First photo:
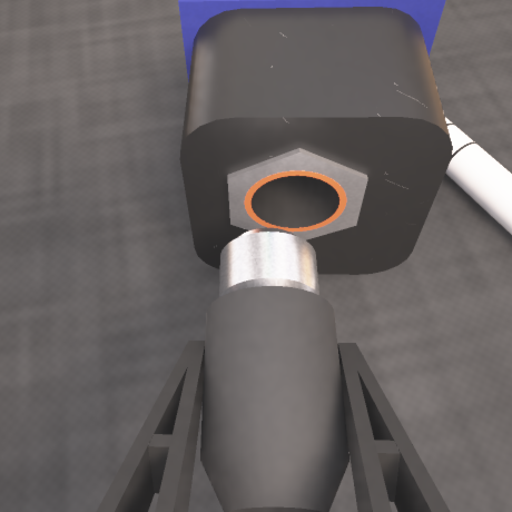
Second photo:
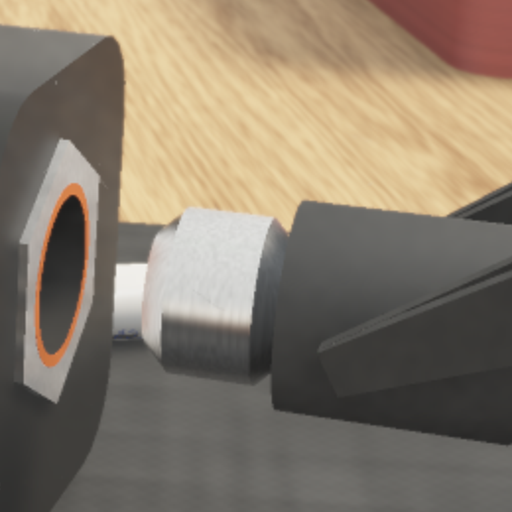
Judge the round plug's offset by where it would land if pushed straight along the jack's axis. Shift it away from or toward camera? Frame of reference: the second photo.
Away
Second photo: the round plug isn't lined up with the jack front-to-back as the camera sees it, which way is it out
forward, toward the camera
